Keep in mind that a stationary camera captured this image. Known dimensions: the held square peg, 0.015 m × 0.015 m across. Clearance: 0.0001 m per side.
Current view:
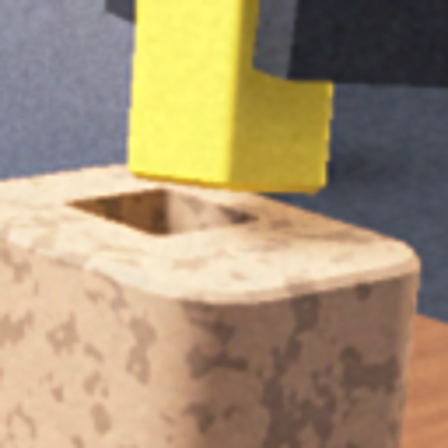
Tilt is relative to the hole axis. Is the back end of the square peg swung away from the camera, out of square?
Yes

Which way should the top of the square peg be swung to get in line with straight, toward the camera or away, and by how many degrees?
Toward the camera, 11°

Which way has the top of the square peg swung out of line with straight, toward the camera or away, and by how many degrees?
Away from the camera, 11°

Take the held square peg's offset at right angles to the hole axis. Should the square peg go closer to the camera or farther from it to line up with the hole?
Farther

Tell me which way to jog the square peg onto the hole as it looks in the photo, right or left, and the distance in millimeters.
Left, 6.3 millimeters

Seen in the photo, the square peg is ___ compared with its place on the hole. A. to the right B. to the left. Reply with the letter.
A

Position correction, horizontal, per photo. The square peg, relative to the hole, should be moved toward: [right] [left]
Left
